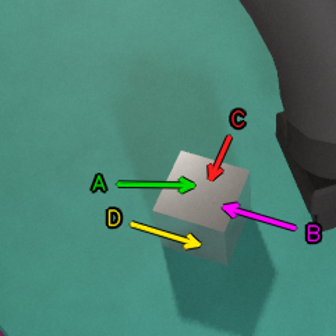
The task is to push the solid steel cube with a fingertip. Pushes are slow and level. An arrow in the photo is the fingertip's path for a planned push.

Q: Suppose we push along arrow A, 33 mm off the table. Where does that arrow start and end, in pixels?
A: From (118, 184) to (192, 185)

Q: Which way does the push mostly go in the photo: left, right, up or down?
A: right

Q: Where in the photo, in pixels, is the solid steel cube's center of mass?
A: (204, 209)

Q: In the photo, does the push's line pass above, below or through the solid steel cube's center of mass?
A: Above it

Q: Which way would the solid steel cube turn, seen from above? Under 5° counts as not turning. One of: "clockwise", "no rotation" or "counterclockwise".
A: clockwise
